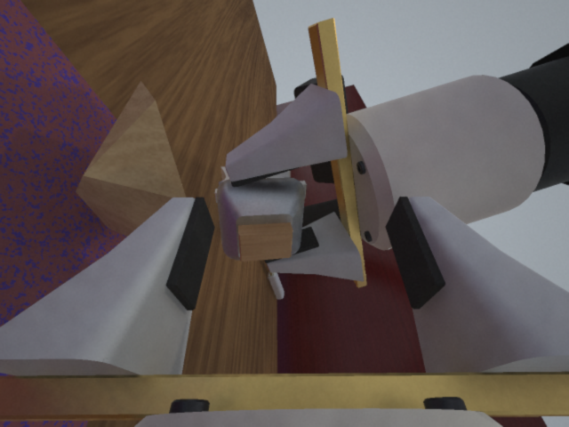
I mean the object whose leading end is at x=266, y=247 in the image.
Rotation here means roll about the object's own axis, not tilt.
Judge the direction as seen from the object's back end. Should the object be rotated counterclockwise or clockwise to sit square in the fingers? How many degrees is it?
17° clockwise
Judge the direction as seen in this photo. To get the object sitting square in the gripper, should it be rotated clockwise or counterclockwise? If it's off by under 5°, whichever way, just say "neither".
counterclockwise
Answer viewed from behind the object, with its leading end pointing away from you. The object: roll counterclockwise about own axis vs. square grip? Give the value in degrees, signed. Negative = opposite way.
17
